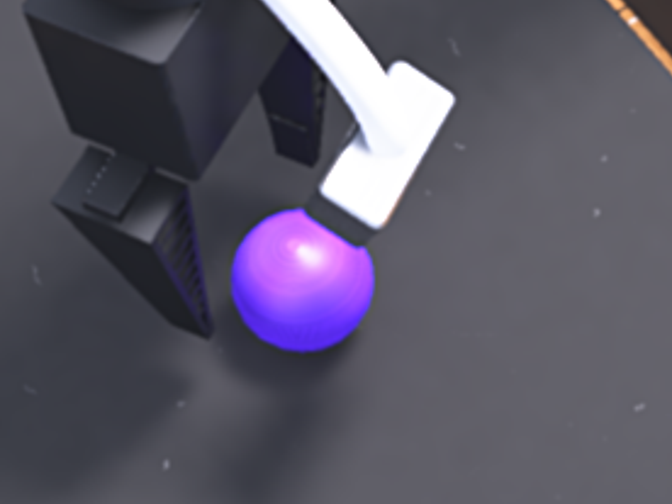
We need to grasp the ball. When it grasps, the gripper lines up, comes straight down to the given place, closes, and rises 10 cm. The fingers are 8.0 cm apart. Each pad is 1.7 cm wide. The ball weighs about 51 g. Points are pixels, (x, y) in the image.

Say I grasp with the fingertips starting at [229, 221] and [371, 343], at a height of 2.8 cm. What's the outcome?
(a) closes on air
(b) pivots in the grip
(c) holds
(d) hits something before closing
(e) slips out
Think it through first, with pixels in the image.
Way in: clear.
The fingers overlap it by 2.6 cm from their tips.
Width at the pads: 5.4 cm
Once gripped, the pads press on it about 10° from head-on.
Weight: about 51 g
Center of mass: [302, 281], 0.2 cm horizontally from the middle of where it's gripped
The pads can hold that.
Answer: c
